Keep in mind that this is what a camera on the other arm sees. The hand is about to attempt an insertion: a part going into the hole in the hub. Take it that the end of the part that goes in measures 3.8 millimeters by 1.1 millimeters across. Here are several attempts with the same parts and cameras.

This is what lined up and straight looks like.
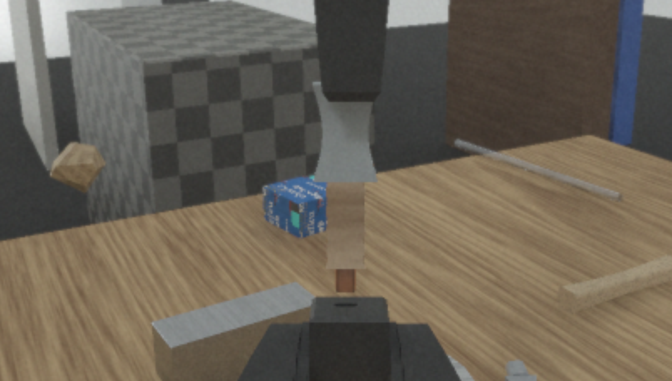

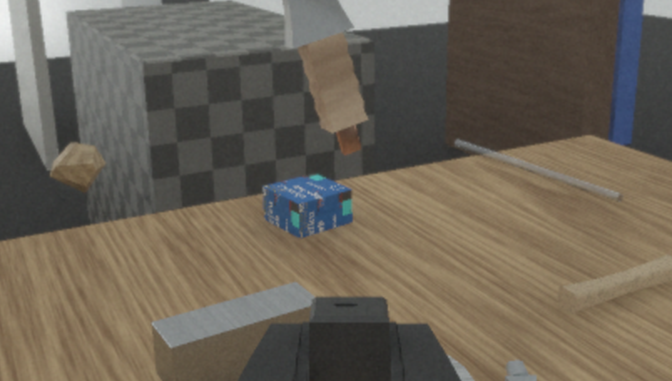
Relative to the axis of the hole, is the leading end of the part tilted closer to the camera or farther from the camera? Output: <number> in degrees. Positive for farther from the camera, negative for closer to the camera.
+7
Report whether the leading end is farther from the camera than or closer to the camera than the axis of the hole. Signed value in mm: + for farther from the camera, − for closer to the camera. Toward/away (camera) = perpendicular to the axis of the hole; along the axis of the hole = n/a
-1
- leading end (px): x=352, y=151
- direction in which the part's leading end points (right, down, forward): [0.26, 0.92, 0.29]

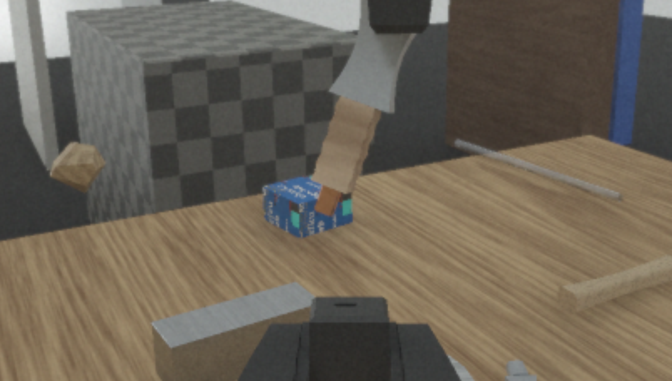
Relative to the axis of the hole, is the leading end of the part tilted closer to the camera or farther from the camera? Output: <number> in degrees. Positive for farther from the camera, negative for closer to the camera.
-2
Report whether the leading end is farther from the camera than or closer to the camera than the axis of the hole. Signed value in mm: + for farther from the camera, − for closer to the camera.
-1
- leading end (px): x=323, y=213
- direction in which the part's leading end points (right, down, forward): [-0.32, 0.94, 0.13]

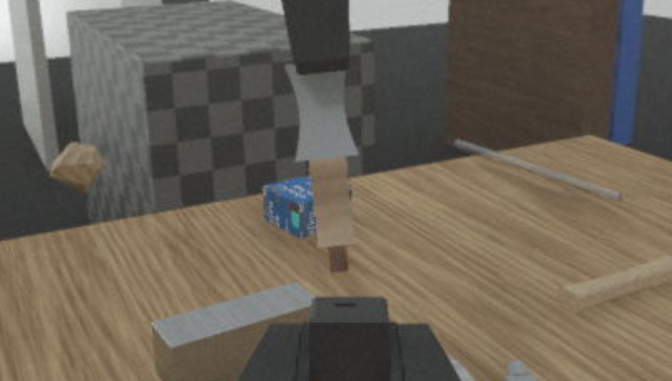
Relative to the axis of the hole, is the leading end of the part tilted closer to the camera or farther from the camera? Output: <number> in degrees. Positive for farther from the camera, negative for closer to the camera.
-7
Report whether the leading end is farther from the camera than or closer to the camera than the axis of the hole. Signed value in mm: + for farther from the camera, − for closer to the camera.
0
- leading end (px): x=339, y=271
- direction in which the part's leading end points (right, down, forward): [0.11, 0.99, 0.06]

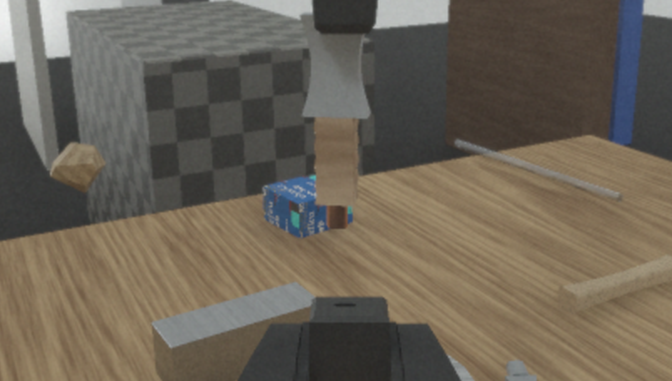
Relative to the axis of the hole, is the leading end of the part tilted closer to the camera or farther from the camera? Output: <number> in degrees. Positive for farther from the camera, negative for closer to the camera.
+5
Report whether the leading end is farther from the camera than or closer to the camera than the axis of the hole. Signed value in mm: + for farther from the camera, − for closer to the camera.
0
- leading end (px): x=337, y=227
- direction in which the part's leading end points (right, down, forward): [0.00, 0.96, 0.27]

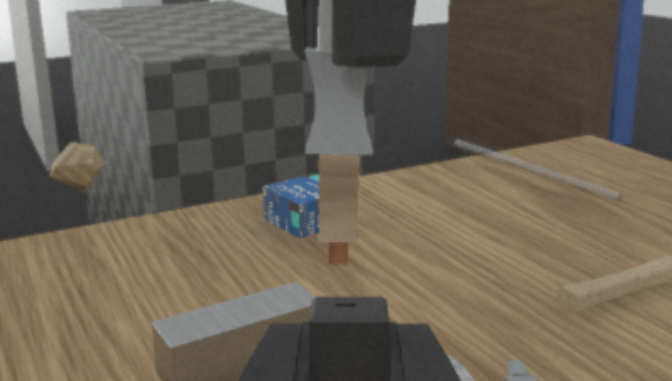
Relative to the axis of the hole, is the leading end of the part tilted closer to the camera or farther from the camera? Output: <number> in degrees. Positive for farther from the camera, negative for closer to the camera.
+5
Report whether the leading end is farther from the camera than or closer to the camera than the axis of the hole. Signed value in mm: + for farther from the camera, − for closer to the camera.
-3
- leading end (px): x=338, y=263
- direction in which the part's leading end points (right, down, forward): [-0.01, 0.96, 0.27]

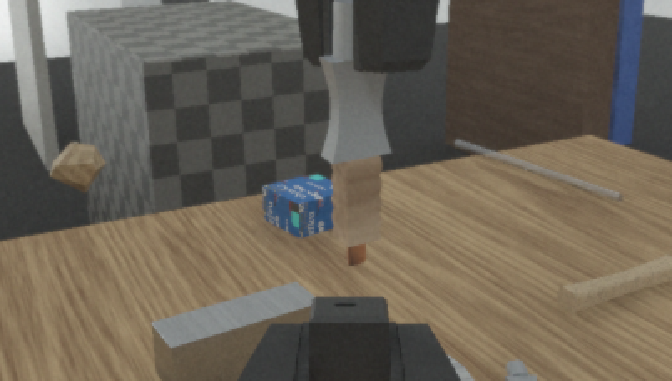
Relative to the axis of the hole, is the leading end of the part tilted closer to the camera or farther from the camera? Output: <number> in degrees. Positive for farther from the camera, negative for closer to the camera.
+10
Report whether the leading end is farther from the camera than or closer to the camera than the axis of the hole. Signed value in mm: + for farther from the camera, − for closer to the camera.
-1
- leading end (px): x=356, y=263
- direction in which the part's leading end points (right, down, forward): [0.00, 0.94, 0.34]

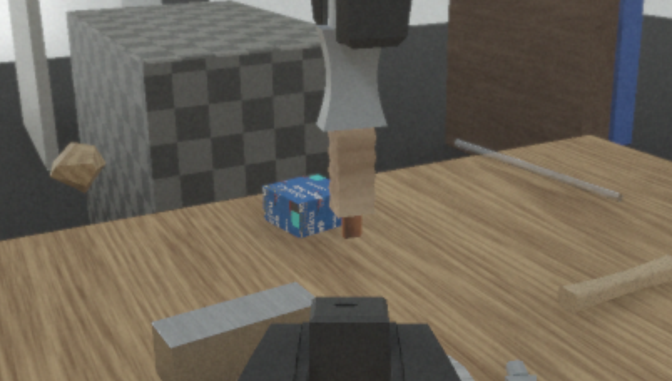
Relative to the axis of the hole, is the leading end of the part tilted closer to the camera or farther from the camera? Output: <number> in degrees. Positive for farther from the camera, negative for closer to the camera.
+7
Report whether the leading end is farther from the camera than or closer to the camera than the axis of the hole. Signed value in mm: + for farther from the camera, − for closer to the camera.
0
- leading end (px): x=352, y=236
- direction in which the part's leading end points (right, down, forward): [0.00, 0.95, 0.30]
